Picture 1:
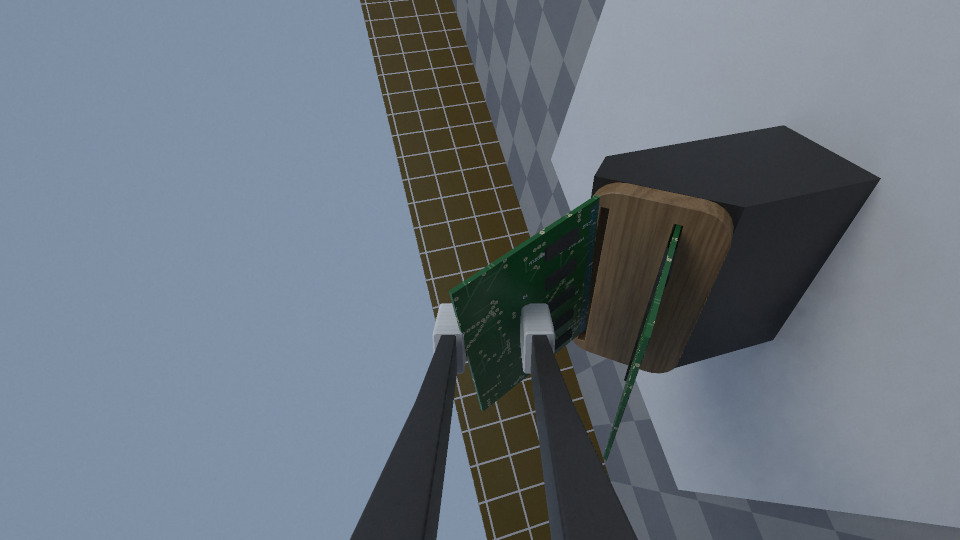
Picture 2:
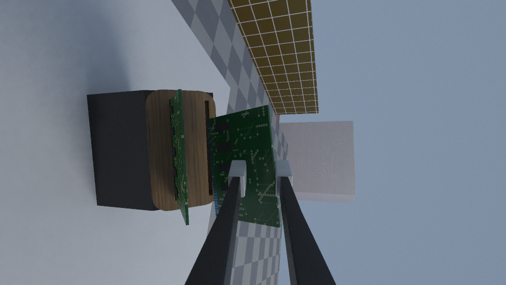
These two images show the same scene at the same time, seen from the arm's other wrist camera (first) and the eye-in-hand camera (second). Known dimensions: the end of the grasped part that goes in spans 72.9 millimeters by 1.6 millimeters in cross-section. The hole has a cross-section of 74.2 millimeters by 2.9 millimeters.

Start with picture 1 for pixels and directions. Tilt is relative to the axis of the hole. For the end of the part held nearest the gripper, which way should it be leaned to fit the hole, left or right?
right

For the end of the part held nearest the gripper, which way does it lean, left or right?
left

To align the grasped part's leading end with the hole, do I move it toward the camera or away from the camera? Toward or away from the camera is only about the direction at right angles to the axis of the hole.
away

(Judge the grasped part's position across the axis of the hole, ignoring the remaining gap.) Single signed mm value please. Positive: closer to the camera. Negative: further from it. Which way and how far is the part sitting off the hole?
13.6

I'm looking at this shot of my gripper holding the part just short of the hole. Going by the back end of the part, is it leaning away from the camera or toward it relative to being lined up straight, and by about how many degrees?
Away from the camera, 12°

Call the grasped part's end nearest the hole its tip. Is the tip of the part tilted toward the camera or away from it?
toward
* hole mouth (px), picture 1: [591, 283]
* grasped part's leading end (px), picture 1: [590, 272]
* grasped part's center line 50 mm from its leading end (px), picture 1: [486, 349]
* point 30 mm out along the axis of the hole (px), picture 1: [568, 335]
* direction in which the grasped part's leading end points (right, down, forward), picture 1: [0.78, -0.52, 0.36]
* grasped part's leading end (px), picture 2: [211, 167]
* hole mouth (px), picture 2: [208, 148]
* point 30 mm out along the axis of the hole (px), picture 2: [219, 152]
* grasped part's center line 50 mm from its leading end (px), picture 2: [264, 166]
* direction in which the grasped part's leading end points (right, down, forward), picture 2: [-0.78, 0.07, 0.63]
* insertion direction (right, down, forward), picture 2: [-0.43, -0.07, 0.90]
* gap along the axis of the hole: 8.9 mm
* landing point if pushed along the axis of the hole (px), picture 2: [209, 166]
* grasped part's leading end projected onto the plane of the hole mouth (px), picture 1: [596, 258]

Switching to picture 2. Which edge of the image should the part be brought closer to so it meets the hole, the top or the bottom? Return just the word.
top

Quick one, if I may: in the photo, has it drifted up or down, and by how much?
Down, 13.8 mm

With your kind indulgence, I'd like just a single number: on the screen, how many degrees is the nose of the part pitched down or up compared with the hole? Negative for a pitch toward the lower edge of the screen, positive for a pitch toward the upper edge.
-7°

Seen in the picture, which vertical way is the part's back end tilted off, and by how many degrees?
Up, 7°
